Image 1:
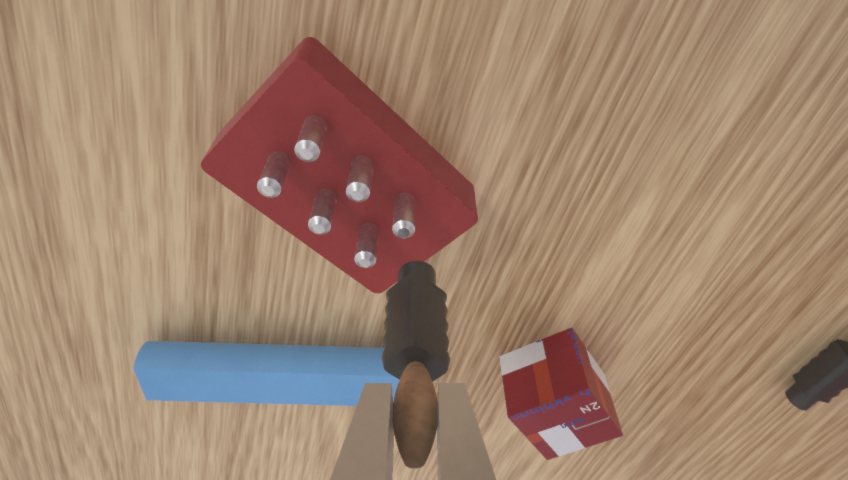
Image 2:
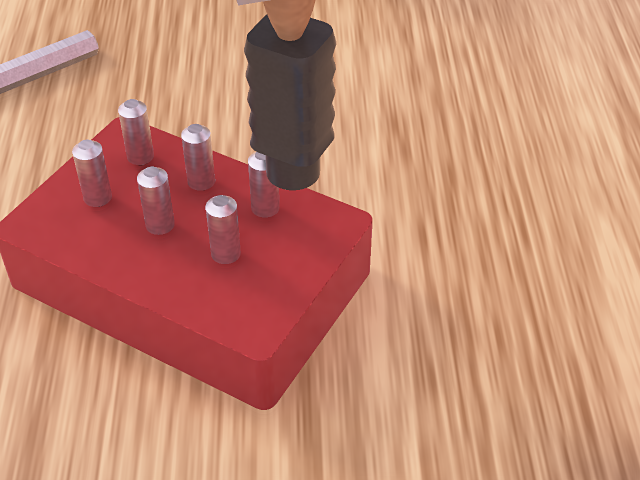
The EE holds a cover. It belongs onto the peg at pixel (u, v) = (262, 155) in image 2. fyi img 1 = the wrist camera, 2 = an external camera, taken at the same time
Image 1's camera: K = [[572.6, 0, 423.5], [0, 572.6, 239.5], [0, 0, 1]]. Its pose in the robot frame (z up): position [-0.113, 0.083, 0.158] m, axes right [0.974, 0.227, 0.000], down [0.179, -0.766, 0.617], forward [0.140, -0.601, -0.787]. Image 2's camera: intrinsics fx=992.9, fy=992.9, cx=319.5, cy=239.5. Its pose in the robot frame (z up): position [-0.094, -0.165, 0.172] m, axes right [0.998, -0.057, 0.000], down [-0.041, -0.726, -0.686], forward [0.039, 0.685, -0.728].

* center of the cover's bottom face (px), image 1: (416, 274)
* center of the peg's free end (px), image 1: (403, 232)
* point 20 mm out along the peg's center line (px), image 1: (401, 282)
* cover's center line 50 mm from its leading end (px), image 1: (415, 432)
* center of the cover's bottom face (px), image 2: (293, 172)
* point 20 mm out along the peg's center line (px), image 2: (258, 77)
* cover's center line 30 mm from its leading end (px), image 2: (290, 46)
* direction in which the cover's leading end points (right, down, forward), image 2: [0.00, 0.69, 0.73]
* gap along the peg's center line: 4 mm
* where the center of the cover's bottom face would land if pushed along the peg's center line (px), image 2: (293, 188)
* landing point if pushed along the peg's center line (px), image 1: (417, 264)
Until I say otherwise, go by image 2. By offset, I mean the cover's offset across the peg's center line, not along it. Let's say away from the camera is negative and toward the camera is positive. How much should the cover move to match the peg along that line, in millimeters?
-10 mm
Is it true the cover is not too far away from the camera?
Yes
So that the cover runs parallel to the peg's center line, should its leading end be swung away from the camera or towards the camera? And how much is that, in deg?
0 degrees
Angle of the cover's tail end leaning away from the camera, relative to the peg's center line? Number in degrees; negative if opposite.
0
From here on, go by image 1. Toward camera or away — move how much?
11 mm toward the camera.
